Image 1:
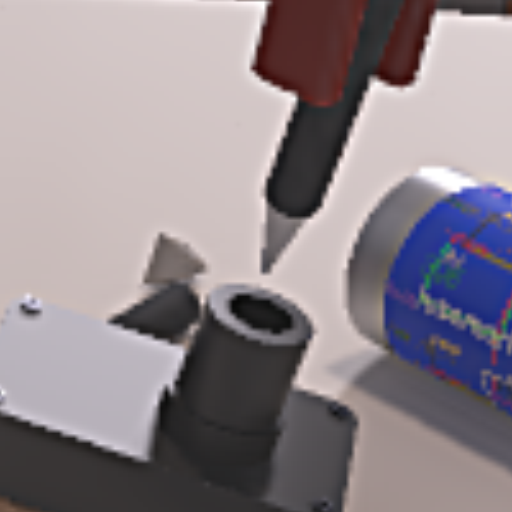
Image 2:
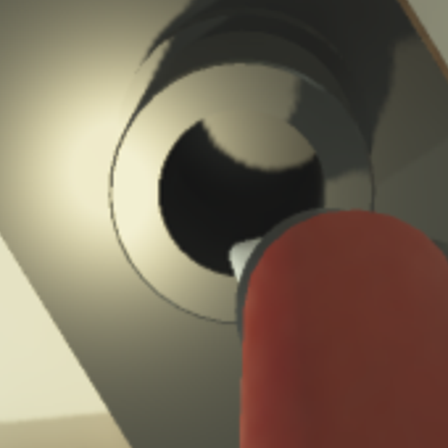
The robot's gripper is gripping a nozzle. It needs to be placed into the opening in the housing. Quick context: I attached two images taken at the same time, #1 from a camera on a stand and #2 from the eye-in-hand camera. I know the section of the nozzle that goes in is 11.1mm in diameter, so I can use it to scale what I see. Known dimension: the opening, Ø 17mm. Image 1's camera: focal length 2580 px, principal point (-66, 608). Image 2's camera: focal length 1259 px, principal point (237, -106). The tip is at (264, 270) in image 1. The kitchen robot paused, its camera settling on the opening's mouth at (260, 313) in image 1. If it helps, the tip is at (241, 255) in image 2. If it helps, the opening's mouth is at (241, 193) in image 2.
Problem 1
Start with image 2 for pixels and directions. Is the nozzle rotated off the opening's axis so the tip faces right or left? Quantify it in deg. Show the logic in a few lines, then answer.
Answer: Tip at (241, 255)
10 mm back along its center line: (271, 272)
If it were straight, that would be at (240, 289)
The difference has a component of 30.8 px right
At about 11.78 px/mm, that's 30.8 / 11.78 = 2.6 mm
Its back end leans asin(2.6 / 10) = 15° that way, so its tip points left
Final answer: 15° left
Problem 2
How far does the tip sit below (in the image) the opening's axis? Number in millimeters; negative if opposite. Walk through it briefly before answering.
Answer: Tip at (241, 255), opening at (241, 193)
Gap along the axis ≈ 10.3 mm
Pushed straight in, it lands at (242, 225)
Its miss has a component of 31.9 px toward the bottom of the picture
Scale that way ≈ 9.89 px/mm
Offset = 31.9 / 9.89 = 3.2 mm
Final answer: 3.2
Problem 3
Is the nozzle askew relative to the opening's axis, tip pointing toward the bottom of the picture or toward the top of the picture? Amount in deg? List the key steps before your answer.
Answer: Tip at (241, 255)
10 mm back along its center line: (271, 272)
If it were straight, that would be at (240, 289)
The difference has a component of 16.1 px toward the top of the picture
At about 11.75 px/mm, that's 16.1 / 11.75 = 1.4 mm
Its back end leans asin(1.4 / 10) = 8° that way, so its tip points toward the bottom of the picture
Final answer: 8° down
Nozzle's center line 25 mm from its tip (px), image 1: (292, 196)
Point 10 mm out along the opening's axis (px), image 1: (274, 278)
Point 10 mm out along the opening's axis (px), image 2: (240, 219)
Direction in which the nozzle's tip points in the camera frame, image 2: [-0.25, 0.13, 0.96]
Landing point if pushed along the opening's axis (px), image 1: (250, 307)
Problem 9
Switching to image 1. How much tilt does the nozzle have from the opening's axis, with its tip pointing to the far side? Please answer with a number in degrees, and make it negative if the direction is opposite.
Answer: 17
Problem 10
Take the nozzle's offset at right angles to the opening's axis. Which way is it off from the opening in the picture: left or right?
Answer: Left
